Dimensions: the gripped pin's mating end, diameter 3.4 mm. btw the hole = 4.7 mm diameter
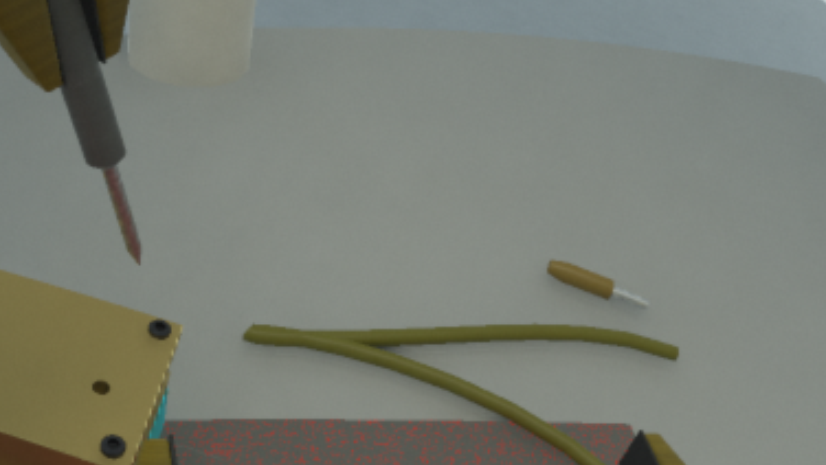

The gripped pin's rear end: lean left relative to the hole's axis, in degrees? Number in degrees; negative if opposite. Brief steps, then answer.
Tip at (139, 264)
50 mm back along its center line: (78, 71)
If it were straight, that would be at (177, 63)
The difference has a component of 96.6 px left
At about 5.61 px/mm, that's 96.6 / 5.61 = 17.2 mm
Its rear end leans asin(17.2 / 50) = 20° that way, so its tip points right
Answer: 20
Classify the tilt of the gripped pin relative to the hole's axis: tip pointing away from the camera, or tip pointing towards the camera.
away
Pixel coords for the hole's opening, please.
(101, 387)
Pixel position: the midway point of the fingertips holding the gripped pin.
(72, 65)
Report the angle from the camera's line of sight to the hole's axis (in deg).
41°
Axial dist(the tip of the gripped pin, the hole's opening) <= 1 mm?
no
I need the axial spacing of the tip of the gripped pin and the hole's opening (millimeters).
41.6 mm
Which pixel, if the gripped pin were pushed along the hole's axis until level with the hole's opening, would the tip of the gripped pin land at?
(114, 388)
